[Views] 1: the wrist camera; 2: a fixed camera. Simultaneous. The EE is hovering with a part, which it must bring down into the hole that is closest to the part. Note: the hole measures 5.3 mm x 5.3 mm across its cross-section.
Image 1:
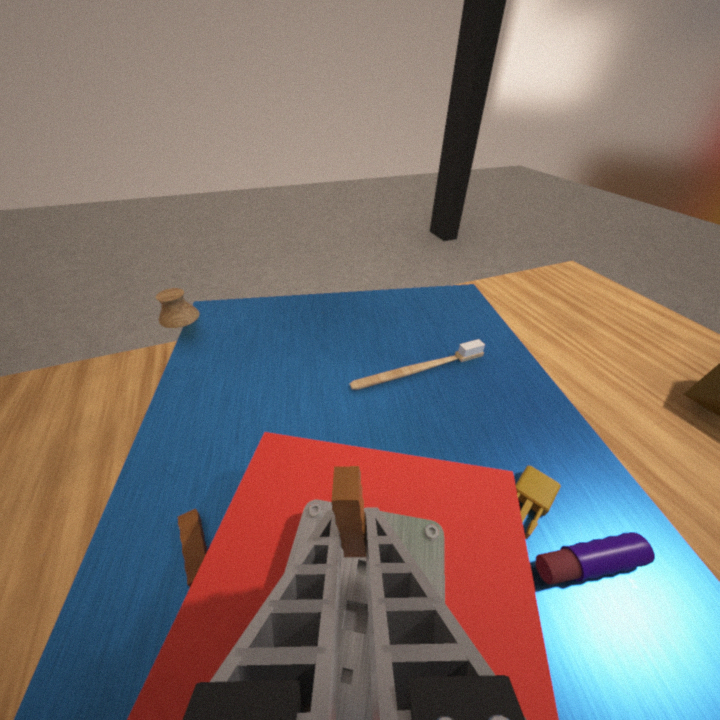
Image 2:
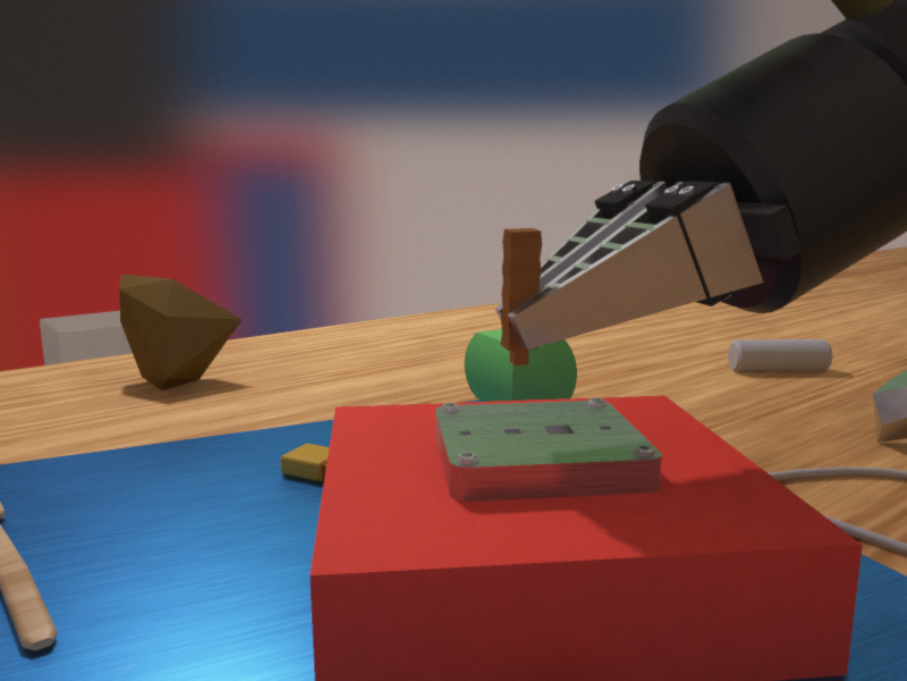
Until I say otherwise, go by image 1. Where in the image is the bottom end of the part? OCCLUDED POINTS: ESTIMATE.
x=356, y=547

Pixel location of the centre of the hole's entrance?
x=363, y=567

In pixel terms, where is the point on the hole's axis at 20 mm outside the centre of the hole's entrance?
x=364, y=549

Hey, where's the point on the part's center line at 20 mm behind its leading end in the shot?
x=352, y=522

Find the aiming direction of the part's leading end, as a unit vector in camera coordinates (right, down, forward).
[0.06, 0.76, 0.65]

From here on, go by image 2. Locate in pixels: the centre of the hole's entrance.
x=512, y=431

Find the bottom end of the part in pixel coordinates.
x=518, y=362

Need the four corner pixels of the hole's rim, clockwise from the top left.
x=503, y=429, x=518, y=428, x=521, y=433, x=506, y=434

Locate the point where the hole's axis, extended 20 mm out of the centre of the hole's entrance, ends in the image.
x=513, y=374

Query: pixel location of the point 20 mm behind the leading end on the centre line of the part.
x=520, y=304

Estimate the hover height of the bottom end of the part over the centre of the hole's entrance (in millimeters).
24.8

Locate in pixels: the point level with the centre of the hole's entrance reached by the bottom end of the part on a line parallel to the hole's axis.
x=517, y=433

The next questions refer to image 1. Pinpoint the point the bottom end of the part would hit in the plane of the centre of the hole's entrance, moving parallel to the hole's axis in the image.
x=356, y=570

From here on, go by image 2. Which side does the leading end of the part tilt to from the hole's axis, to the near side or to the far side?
Far side

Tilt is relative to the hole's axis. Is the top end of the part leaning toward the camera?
Yes

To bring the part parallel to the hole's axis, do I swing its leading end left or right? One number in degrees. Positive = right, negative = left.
1

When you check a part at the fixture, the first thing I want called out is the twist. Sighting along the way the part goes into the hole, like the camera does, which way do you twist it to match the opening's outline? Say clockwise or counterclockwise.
clockwise

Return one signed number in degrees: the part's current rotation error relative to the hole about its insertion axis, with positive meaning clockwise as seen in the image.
-9

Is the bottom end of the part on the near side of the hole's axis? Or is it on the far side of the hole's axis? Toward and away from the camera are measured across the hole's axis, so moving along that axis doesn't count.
Near side

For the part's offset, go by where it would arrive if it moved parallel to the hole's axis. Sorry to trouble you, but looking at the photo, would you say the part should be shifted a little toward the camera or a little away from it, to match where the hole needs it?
away

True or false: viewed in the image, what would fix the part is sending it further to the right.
False

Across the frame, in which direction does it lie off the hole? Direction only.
right

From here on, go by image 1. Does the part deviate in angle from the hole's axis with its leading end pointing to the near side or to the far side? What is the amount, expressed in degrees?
1° to the near side

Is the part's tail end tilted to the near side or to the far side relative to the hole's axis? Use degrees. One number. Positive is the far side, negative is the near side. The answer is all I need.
1
